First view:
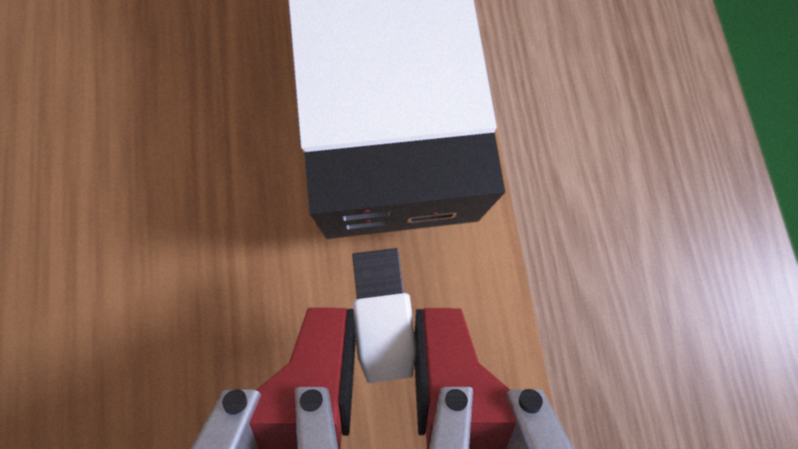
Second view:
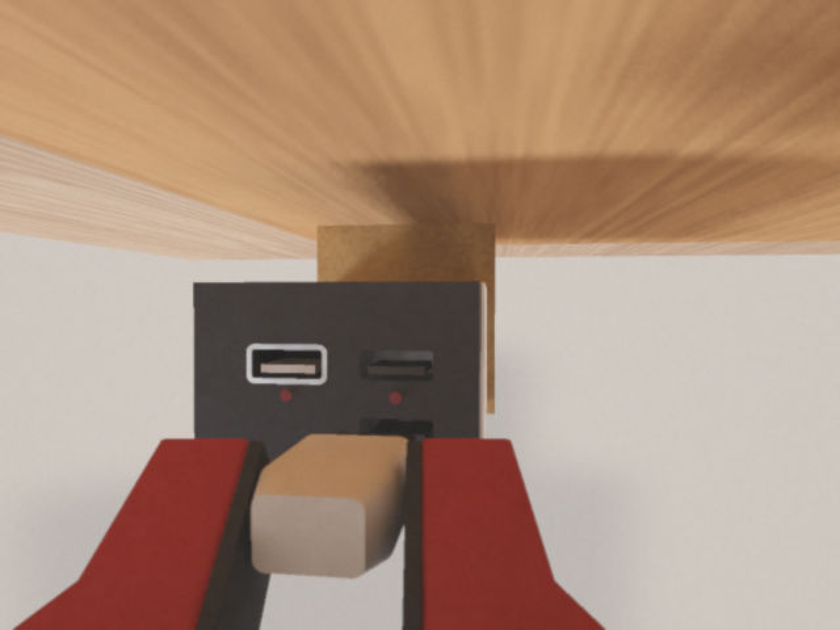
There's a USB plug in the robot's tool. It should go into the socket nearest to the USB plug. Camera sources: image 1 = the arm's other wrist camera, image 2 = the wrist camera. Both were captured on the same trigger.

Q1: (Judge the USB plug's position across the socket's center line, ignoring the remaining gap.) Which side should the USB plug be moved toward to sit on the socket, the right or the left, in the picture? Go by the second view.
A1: right
